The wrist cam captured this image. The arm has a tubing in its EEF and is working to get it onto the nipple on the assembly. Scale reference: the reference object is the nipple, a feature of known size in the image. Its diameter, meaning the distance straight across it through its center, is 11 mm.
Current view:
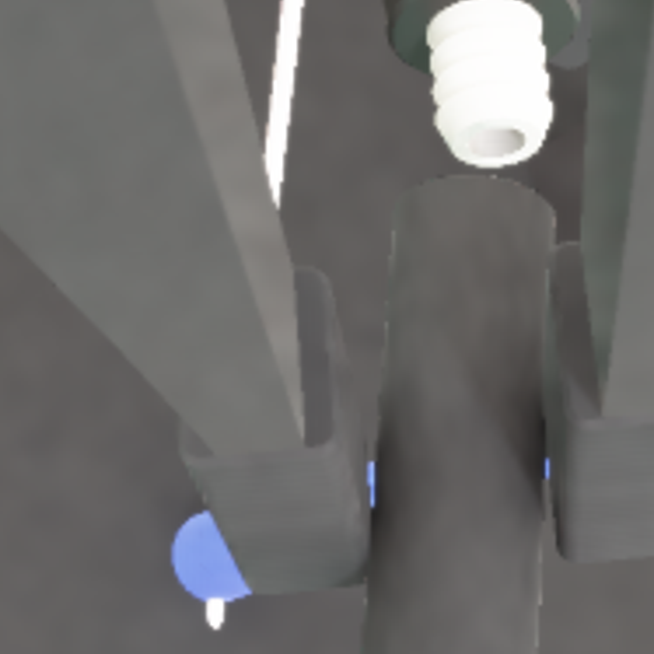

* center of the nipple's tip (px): (497,142)
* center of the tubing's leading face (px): (474,213)
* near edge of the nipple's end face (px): (494,118)
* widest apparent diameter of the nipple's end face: 92 px
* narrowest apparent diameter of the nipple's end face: 47 px
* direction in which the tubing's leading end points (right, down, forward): [0.05, -0.94, 0.34]
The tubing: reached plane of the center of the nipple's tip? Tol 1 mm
no
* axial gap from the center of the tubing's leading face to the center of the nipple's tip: 10.2 mm
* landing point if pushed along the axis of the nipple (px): (464,113)
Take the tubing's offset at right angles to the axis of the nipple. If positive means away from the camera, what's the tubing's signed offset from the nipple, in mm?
-5.8 mm
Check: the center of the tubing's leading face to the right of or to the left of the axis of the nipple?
left
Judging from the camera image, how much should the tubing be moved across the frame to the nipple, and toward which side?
2.7 mm toward the right
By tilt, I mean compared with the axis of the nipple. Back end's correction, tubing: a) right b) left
a
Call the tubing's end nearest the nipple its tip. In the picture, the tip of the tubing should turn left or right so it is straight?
left
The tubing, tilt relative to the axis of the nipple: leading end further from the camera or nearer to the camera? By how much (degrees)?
further, 1°
